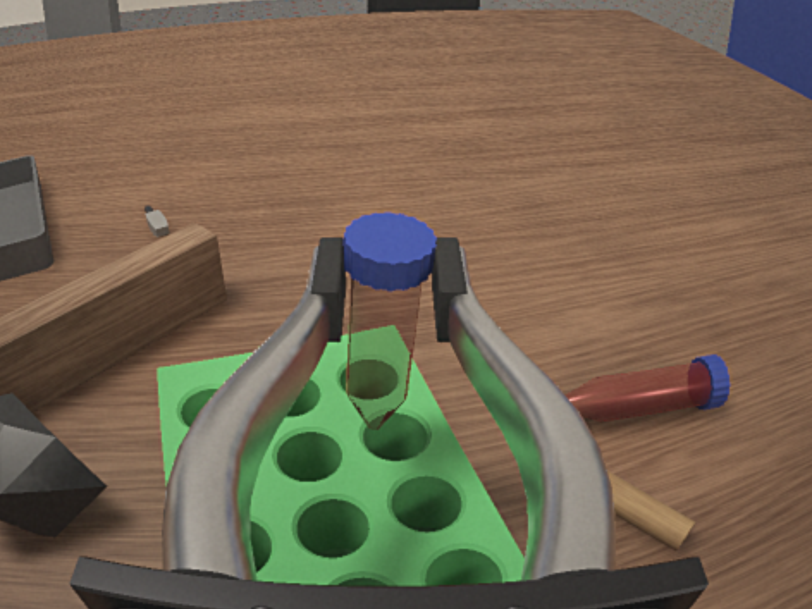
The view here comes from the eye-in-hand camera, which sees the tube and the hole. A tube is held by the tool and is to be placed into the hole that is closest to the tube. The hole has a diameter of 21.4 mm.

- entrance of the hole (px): (395, 433)
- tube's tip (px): (373, 424)
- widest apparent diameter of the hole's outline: 65 px
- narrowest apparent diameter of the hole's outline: 48 px
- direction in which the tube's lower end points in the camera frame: [-0.07, 0.89, 0.45]
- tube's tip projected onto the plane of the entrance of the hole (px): (374, 438)
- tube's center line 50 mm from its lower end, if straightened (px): (371, 304)
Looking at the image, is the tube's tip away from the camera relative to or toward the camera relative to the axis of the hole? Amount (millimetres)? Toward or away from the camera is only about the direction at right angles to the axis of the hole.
toward, 2.0 mm
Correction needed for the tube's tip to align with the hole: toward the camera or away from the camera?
away
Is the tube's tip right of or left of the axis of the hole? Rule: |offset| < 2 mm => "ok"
left
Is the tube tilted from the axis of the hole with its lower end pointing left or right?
left
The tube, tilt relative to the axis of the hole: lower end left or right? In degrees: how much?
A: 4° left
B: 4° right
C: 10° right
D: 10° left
A
